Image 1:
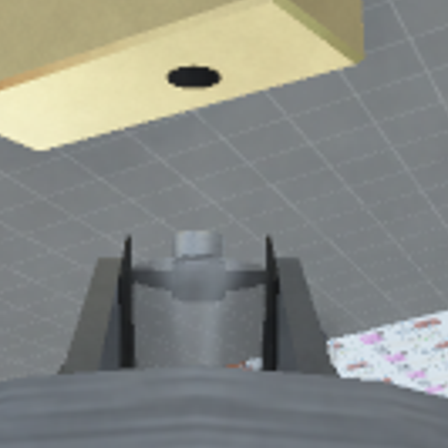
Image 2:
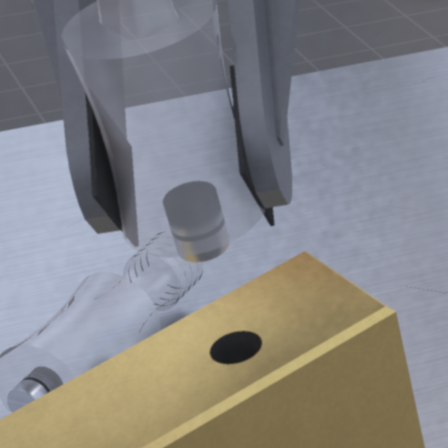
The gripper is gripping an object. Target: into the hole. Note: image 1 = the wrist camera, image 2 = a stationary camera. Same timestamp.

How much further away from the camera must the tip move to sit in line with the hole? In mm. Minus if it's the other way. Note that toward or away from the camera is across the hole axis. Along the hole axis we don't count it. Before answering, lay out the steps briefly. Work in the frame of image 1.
Image 1: tip at (199, 237), hole at (193, 77)
Image 2: tip at (204, 247), hole at (235, 347)
Let g be the gap along the axis, d the offset away from image 1's camera, and s the offset to the right in image 1
s ≈ 0.9 mm
In image 1 it looks 22.7 mm out along the axis: 0.91 g + 0.42 d = 22.7
In image 2 it looks 14.5 mm out along the axis: 0.81 g - 0.57 d - 0.13 s = 14.5
Solving: g = 22.2 mm, d = 5.9 mm
Final answer: -5.9
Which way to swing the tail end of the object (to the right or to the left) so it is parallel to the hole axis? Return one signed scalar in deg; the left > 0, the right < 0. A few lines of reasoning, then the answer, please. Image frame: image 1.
Tip at (199, 237)
10 mm back along its center line: (198, 306)
If it were straight, that would be at (198, 306)
The difference has a component of 0.4 px to the left
At about 7.25 px/mm, that's 0.4 / 7.25 = 0.1 mm
Its tail end leans asin(0.1 / 10) = 1° that way, so its tip points to the right
Final answer: -1
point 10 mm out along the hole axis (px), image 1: (193, 141)
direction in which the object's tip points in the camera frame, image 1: [0.02, -0.92, 0.39]
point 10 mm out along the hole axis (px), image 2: (220, 293)
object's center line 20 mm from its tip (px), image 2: (168, 124)
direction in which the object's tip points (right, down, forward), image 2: [0.19, 0.81, 0.55]
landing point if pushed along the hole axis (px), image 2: (239, 371)
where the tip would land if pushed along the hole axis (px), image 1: (199, 94)
